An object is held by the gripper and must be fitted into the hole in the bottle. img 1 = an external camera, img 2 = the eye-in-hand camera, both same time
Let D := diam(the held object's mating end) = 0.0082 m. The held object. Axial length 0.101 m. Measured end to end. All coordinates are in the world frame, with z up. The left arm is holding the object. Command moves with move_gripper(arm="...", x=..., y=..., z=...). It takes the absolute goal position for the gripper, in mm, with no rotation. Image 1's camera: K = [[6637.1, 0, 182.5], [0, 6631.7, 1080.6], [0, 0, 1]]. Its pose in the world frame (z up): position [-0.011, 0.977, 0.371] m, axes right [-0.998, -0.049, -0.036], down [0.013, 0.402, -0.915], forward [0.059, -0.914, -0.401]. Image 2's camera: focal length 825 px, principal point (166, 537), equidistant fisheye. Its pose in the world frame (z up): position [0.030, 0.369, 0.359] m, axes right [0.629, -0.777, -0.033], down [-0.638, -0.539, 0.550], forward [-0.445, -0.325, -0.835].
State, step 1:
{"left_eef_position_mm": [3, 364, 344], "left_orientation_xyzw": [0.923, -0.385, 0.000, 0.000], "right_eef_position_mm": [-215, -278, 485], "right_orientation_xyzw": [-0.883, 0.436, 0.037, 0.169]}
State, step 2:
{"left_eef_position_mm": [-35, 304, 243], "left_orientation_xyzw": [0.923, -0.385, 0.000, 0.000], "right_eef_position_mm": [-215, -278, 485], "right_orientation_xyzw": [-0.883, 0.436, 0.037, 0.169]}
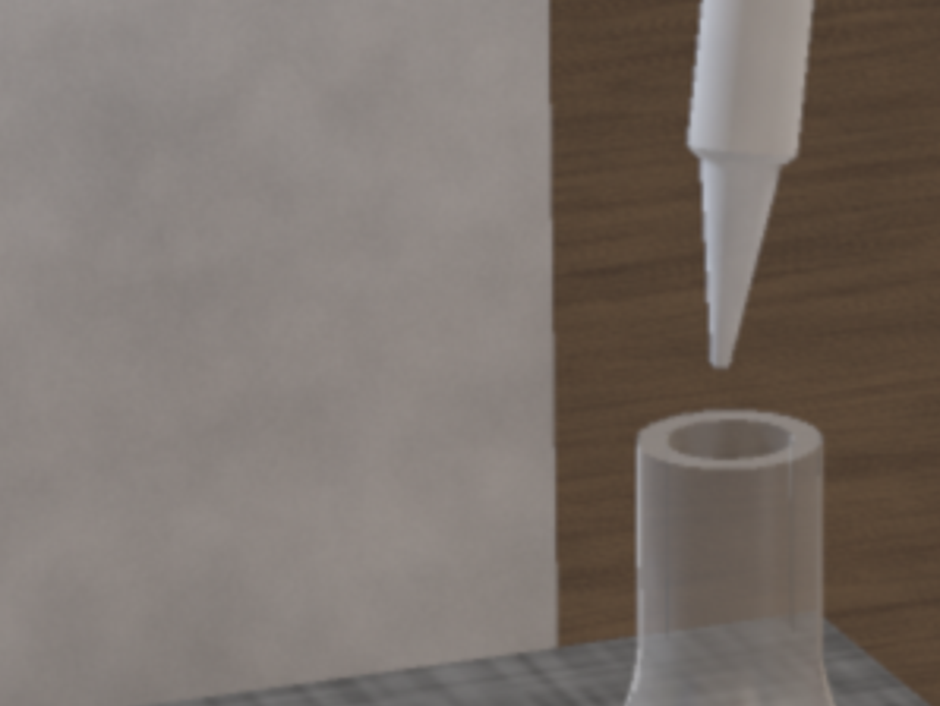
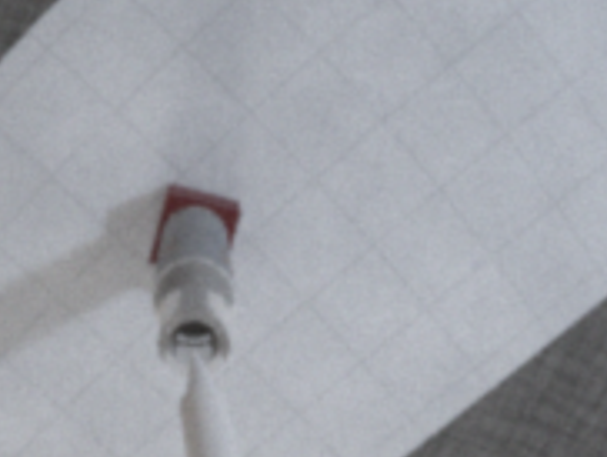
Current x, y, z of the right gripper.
[-215, -278, 485]
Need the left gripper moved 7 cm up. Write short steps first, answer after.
Now at [-35, 304, 243]
Move by [0, 0, 70]
x: -35 + 0 = -35
y: 304 + 0 = 304
z: 243 + 70 = 313
=> move_gripper(arm="left", x=-35, y=304, z=313)
